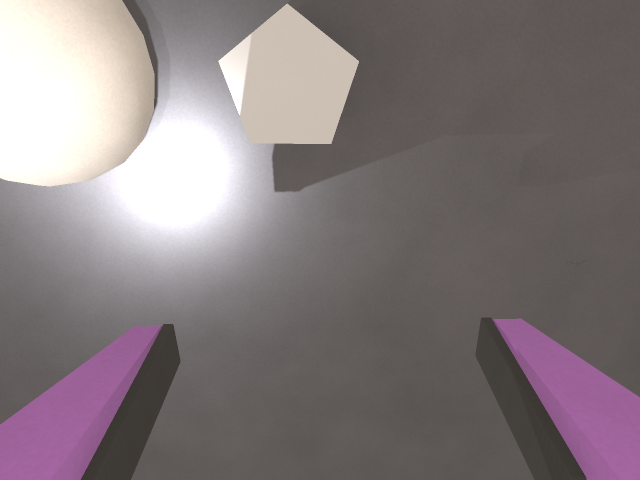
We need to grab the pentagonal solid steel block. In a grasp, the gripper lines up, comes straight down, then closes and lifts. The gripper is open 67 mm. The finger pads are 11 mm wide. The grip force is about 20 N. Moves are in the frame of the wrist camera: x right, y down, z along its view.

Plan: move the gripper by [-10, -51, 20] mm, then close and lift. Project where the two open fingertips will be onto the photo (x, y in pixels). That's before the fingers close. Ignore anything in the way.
[163, 137] and [412, 131]

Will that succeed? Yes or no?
Yes

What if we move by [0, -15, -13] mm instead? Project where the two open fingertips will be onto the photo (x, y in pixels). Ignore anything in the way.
[156, 279] and [501, 272]

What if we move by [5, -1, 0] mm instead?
[200, 336] and [499, 330]

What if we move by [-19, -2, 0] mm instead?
[95, 334] and [394, 328]
